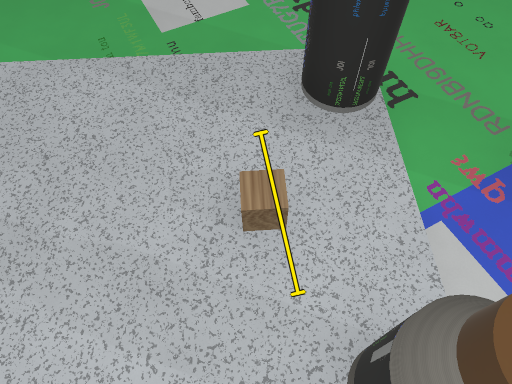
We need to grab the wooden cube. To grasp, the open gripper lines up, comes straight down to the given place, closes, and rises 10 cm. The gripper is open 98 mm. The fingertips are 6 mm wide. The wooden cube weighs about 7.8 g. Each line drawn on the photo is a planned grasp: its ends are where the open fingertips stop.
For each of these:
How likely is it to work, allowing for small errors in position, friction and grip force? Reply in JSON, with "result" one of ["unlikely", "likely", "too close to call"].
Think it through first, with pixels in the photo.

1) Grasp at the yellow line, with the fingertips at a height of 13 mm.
Open fingertips: (260, 133) and (298, 293)
Way in: clear.
The fingers overlap it by 11 mm from their tips.
Width at the pads: 24 mm
Once gripped, the pads press on it head-on.
Weight: about 7.8 g
Center of mass: (263, 200), 7 mm horizontally from the middle of where it's gripped
The pads can hold that.
Answer: {"result": "likely"}
